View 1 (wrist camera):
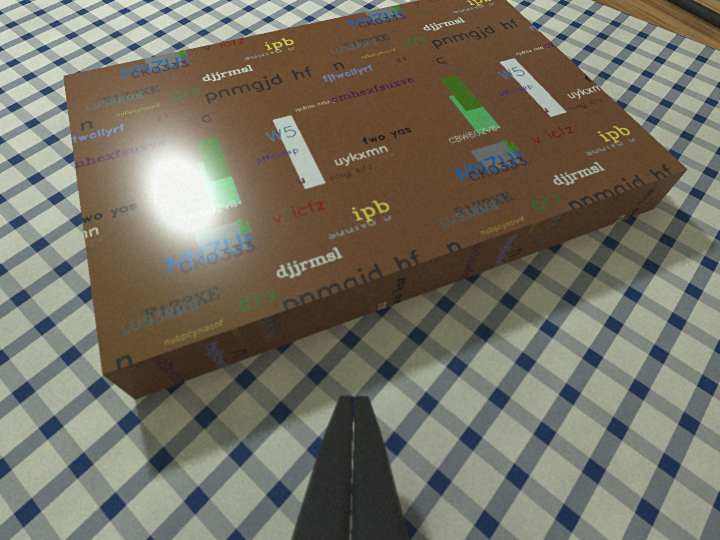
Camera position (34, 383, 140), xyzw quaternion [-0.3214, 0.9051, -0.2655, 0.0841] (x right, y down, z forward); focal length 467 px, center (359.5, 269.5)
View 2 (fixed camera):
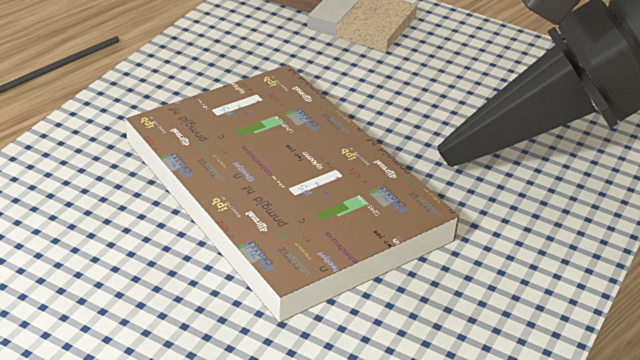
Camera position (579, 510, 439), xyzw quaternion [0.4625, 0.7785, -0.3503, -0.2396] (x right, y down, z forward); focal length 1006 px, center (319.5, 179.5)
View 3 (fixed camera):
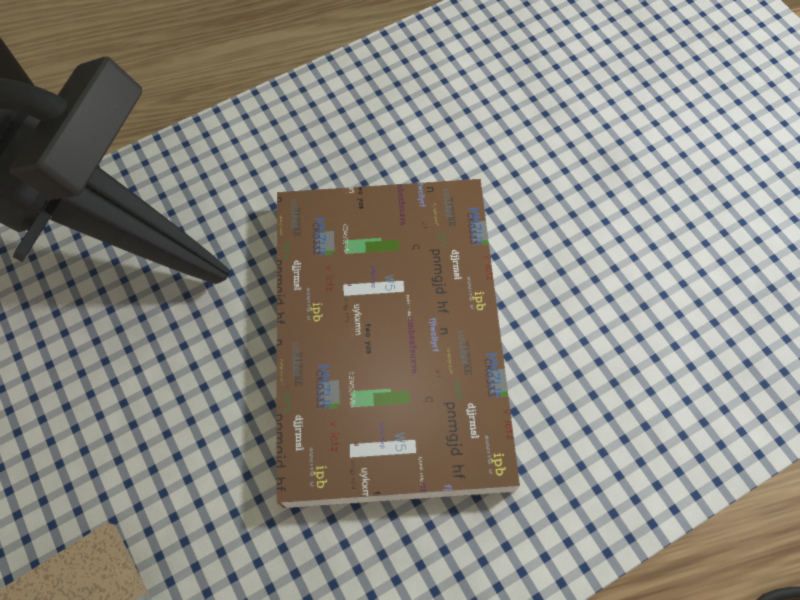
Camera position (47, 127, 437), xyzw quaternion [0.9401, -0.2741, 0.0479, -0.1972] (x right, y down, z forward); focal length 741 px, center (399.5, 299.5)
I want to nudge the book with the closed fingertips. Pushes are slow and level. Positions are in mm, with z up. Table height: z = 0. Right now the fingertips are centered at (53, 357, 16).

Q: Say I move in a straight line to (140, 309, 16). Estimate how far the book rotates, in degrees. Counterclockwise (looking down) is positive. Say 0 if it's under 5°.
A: -25

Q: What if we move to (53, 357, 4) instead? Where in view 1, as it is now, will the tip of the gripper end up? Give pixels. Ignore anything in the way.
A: (356, 430)

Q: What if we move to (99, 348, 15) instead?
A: (256, 299)
